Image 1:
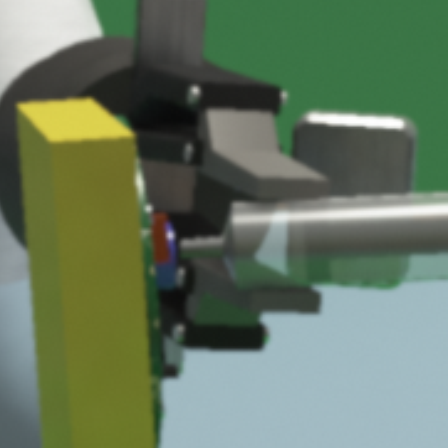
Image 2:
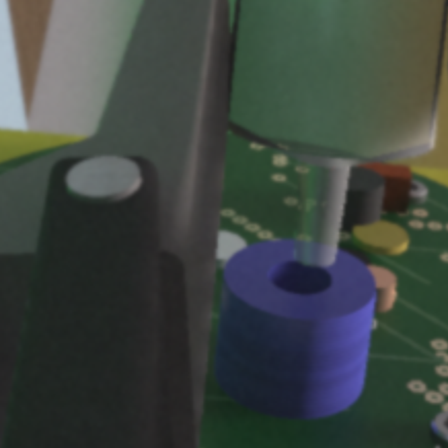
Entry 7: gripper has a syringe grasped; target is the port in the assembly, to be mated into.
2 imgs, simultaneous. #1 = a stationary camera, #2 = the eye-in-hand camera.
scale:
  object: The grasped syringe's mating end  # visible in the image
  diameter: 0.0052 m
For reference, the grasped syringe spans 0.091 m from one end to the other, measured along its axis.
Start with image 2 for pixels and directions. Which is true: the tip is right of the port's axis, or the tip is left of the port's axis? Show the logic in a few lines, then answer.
Tip at (314, 259), port at (300, 277)
Gap along the axis ≈ 2.9 mm
Pushed straight in, it lands at (311, 284)
Its miss has a component of 11.5 px right
Scale that way ≈ 9.66 px/mm
Offset = 11.5 / 9.66 = 1.2 mm
Answer: right

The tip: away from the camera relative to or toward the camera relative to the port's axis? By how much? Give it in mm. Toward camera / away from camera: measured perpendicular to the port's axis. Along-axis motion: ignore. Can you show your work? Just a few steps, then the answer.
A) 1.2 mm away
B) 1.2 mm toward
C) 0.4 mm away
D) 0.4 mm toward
Image 2: tip at (314, 259), port at (300, 277)
Image 1: tip at (181, 249), port at (170, 255)
Let g be the gap along the axis, d the offset away from image 2's camera, and s the offset to the right in image 2
s ≈ 1.2 mm
In image 2 it looks 1.9 mm out along the axis: 0.87 g + 0.5 d = 1.9
In image 1 it looks 2.7 mm out along the axis: 0.99 g + 0.13 d + 0.01 s = 2.7
Solving: g = 2.9 mm, d = -1.2 mm
Answer: B

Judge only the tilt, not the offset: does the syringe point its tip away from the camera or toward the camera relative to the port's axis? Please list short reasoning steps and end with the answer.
Tip at (314, 259)
20 mm back along its center line: (334, 67)
If it were straight, that would be at (336, 78)
The difference has a component of 13.3 px away from the camera
At about 3.59 px/mm, that's 13.3 / 3.59 = 3.7 mm
Its tail end leans asin(3.7 / 20) = 11° that way, so its tip points toward the camera
Answer: toward

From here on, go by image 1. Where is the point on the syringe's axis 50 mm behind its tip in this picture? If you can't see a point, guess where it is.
(382, 239)

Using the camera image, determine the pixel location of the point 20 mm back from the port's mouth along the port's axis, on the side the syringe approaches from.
(250, 249)

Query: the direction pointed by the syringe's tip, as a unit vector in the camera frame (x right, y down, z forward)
[-1.00, 0.05, -0.03]

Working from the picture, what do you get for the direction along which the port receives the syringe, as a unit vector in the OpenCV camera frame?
[-0.97, 0.09, -0.21]

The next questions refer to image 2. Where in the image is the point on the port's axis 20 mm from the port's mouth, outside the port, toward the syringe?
(321, 99)

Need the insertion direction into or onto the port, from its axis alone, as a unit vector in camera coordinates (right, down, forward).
[-0.11, 0.96, 0.27]

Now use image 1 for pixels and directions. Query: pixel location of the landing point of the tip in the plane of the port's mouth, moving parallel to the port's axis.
(169, 250)

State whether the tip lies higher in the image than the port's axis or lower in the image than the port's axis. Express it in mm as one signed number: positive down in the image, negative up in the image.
-1.3

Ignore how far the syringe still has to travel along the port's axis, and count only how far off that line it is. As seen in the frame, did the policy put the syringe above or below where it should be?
Above

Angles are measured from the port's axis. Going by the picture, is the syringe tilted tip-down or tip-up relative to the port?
tip-up
